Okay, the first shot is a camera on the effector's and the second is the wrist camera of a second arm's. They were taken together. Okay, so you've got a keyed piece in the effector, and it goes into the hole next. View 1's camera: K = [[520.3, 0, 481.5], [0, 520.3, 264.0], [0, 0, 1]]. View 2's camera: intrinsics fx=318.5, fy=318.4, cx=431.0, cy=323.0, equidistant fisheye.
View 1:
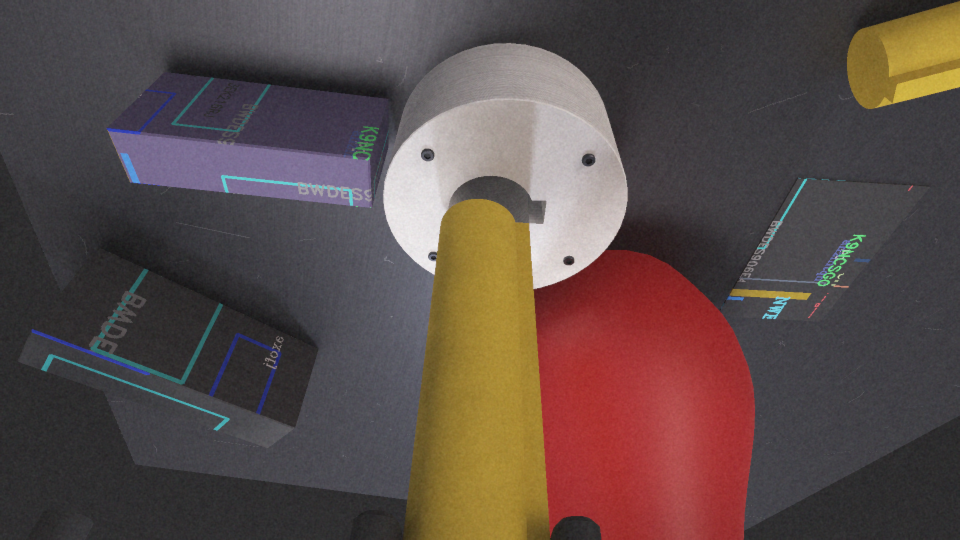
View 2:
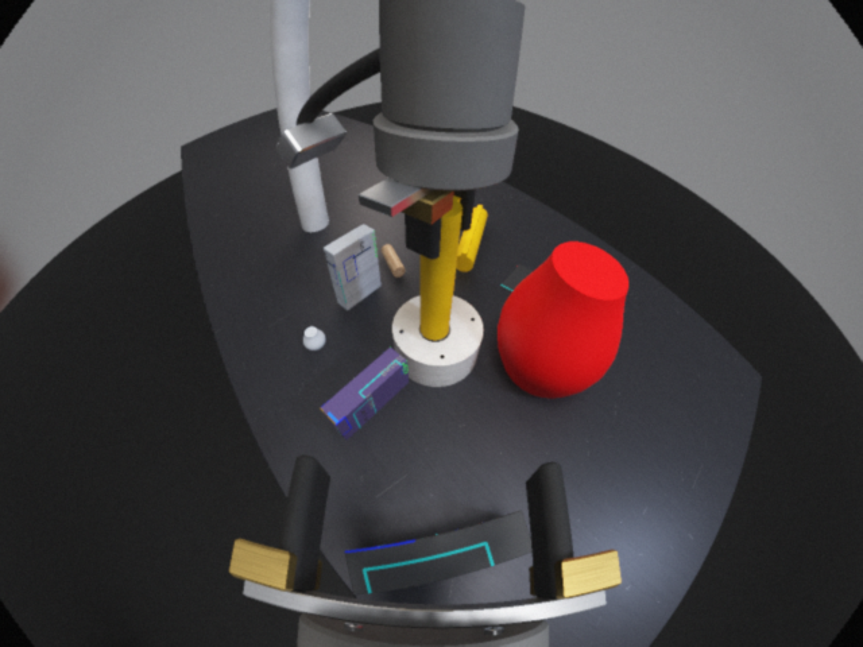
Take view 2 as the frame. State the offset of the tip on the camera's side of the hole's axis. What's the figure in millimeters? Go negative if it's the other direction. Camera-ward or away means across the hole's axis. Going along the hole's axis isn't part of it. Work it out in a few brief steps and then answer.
View 2: tip at [434, 328], hole at [434, 329]
View 1: tip at [478, 229], hole at [490, 210]
Let g be the gap along the axis, d the offset away from view 2's camera, and s the offset to the right in view 2
s ≈ -0.5 mm
In view 2 it looks 0.8 mm out along the axis: 0.61 g + 0.8 d = 0.8
In view 1 it looks 6.0 mm out along the axis: 0.63 g - 0.4 d + 0.67 s = 6.0
Solving: g = 7.2 mm, d = -4.5 mm
Answer: 4.5

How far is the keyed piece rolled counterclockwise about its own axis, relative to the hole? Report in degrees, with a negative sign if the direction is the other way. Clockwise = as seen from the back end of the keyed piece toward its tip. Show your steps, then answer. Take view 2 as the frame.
Across its tip, its midline runs from [422, 321] to [446, 335]
Matched to the hole, that would run from [422, 321] to [446, 335]
So it's rolled about 0°
Answer: 0

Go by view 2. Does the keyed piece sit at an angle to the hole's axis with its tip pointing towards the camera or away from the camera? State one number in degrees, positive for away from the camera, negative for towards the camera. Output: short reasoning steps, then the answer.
If it were straight, the keyed piece would be seen about 37° from end-on
It's seen about 37° from end-on
Its back end leans 37 - 37 = 0°
Answer: 0
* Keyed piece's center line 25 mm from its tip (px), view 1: [475, 285]
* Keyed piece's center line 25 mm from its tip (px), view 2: [435, 309]
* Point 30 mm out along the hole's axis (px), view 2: [436, 306]
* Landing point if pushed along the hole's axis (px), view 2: [434, 333]
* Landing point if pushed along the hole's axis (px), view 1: [478, 215]

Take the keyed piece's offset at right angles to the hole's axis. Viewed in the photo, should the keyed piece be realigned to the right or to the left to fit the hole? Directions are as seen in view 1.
Right

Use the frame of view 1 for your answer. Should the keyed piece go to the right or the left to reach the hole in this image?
The right
